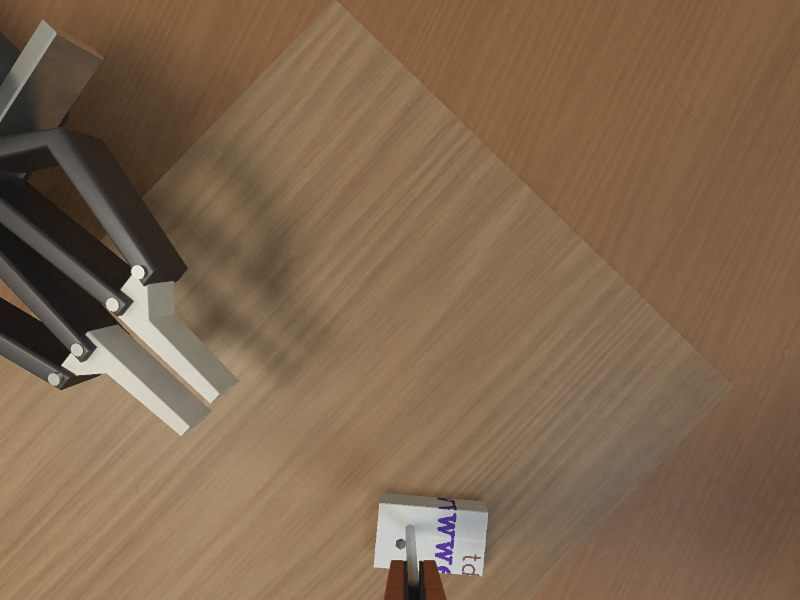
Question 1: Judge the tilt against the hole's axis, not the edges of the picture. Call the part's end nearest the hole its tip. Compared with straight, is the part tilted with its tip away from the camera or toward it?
It's tilted with its tip away from the camera.
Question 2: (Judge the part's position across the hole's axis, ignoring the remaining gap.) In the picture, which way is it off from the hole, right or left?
right
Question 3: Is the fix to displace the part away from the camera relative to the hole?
Yes
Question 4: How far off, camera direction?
7 mm too close to the camera.
